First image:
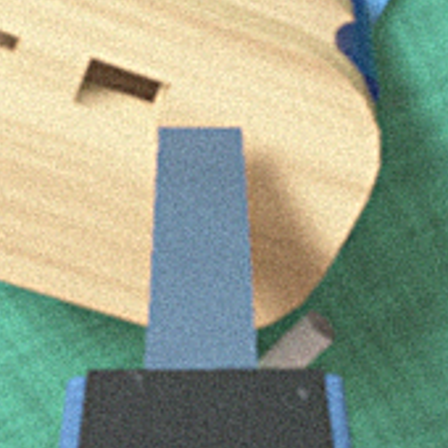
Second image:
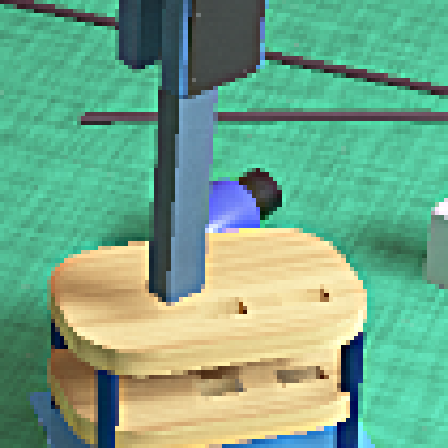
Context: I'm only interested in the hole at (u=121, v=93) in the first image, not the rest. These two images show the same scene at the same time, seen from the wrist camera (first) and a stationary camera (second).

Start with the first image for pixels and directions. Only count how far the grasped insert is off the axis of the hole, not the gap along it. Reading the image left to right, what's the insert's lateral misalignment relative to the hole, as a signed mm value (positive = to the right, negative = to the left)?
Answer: +9.8 mm
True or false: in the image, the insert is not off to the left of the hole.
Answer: True
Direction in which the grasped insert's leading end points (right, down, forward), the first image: [-0.01, -0.49, 0.87]
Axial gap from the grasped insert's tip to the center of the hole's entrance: 5.7 mm
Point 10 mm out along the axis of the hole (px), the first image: (115, 140)
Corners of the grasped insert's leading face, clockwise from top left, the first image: (157, 126), (242, 126), (242, 176), (158, 176)
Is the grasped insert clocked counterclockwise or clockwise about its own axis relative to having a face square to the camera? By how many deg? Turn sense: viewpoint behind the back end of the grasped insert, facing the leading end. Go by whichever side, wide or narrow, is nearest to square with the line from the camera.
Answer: 0°
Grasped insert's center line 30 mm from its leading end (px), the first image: (200, 300)
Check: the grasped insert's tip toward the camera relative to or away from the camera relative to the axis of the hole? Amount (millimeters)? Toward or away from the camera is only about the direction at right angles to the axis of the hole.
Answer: Away, 3.4 mm
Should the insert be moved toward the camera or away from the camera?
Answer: toward the camera
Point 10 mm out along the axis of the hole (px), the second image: (223, 266)
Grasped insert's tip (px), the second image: (175, 290)
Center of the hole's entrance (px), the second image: (222, 308)
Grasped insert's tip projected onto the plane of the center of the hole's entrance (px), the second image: (175, 313)
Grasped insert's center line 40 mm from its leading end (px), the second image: (185, 125)
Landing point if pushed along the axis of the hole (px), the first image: (201, 125)
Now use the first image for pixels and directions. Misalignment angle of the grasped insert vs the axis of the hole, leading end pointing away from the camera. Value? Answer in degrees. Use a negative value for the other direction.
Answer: +5
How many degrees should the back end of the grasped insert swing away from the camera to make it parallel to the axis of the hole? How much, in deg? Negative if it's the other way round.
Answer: +5
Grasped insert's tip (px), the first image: (200, 151)
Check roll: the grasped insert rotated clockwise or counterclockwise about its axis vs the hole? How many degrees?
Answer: Counterclockwise, 22°
